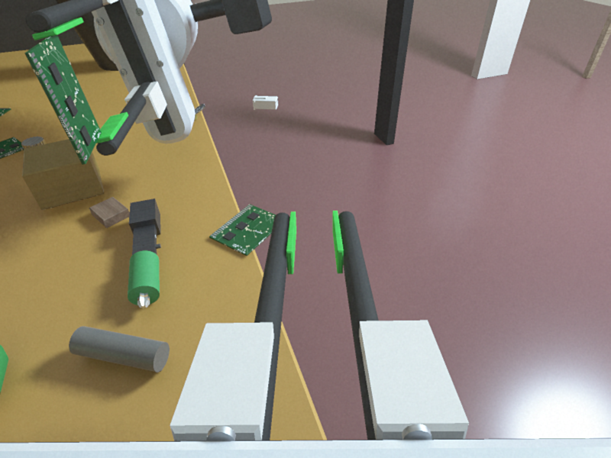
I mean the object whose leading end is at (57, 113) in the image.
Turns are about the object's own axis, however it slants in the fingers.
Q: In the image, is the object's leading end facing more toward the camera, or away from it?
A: toward
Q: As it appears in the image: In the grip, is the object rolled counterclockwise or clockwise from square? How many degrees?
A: 4° clockwise
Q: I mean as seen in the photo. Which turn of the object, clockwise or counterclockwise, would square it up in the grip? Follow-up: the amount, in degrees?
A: 4° counterclockwise
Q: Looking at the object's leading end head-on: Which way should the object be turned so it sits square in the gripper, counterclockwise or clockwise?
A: counterclockwise
